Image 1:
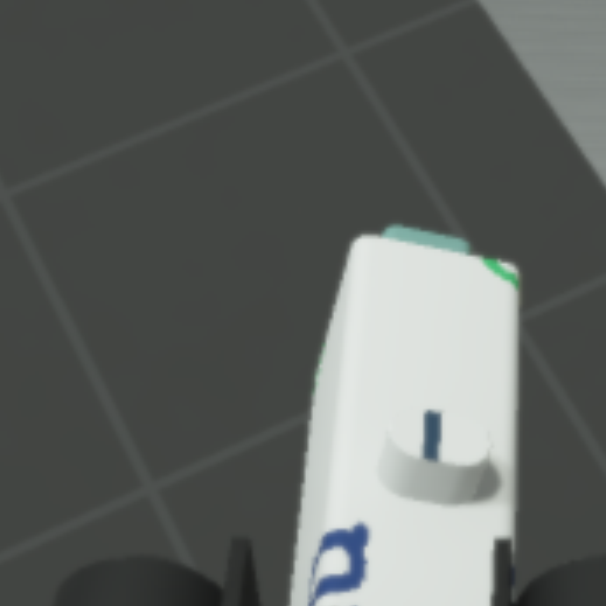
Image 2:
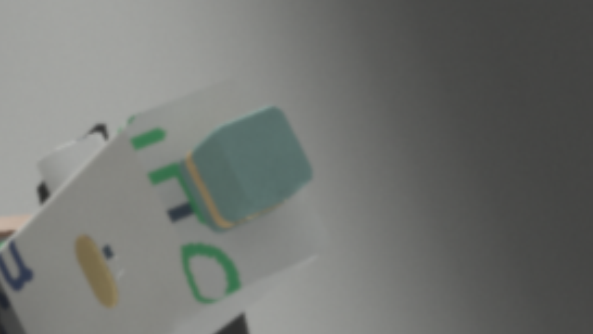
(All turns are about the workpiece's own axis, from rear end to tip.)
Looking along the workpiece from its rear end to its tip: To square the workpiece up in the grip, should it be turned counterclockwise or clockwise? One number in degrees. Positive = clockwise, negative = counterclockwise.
-16

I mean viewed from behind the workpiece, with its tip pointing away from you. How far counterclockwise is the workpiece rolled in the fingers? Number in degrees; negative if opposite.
-16

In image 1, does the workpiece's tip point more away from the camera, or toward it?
Away

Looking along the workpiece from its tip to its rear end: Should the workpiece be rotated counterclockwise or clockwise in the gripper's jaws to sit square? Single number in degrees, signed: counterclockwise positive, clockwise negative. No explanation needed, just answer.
-16
